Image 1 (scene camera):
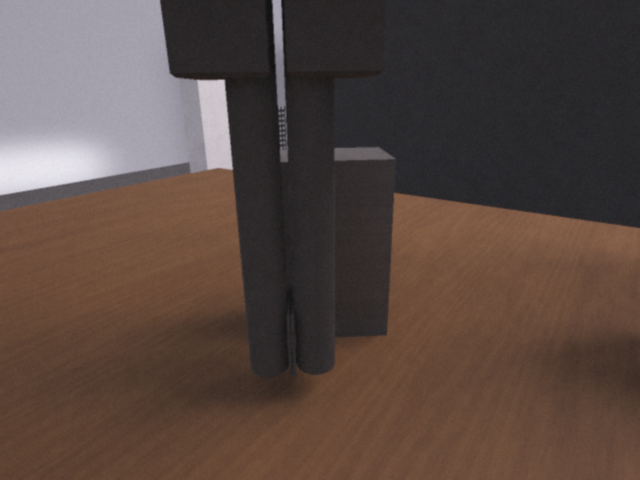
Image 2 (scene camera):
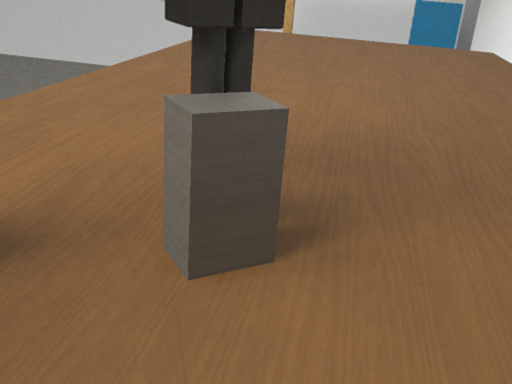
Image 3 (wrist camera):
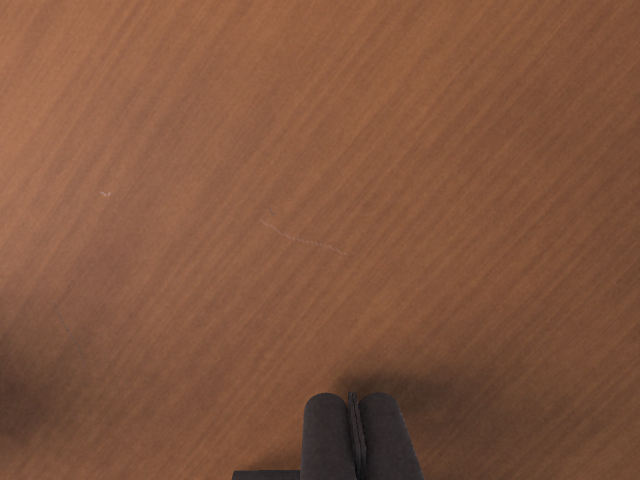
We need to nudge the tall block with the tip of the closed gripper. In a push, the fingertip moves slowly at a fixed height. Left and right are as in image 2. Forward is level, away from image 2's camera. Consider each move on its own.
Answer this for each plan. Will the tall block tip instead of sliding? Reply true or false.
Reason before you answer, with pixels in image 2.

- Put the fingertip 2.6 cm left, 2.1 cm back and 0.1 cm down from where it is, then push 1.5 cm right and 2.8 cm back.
Center of mass: [221, 182]
Path: [164, 208] to [186, 234]
The push is 1.1 cm up, and the edge of the base is 1.9 cm past the center of mass.
Tipping takes table friction over about 1.7, and most tables have less.
Answer: false

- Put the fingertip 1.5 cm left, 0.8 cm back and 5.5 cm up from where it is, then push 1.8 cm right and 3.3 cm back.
Center of mass: [221, 182]
Path: [189, 102] to [219, 120]
The push is 6.6 cm up, and the edge of the base is 1.6 cm past the center of mass.
Tipping takes table friction over about 0.2, and most tables have more.
Answer: true

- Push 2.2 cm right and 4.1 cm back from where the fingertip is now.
Center of mass: [221, 182]
Path: [215, 195] to [254, 231]
The push is 1.1 cm up, and the edge of the base is 1.9 cm past the center of mass.
Tipping takes table friction over about 1.7, and most tables have less.
Answer: false

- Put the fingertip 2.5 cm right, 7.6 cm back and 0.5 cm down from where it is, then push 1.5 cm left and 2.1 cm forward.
Center of mass: [221, 182]
Path: [258, 275] to [227, 250]
The push is 0.7 cm up, and the edge of the base is 1.7 cm past the center of mass.
Tipping takes table friction over about 2.4, and most tables have less.
Answer: false
